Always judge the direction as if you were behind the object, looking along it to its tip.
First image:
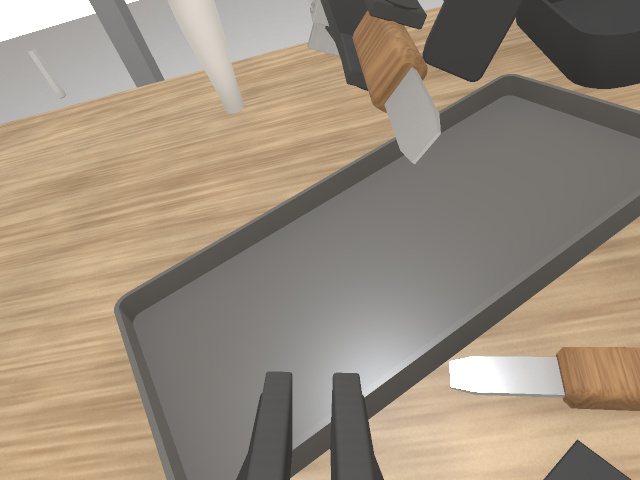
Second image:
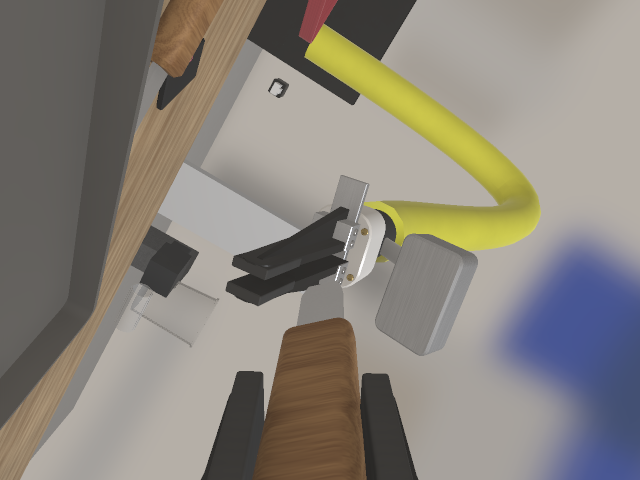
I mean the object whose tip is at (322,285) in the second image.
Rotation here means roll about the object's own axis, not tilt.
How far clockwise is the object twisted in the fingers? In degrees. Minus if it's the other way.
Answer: -16
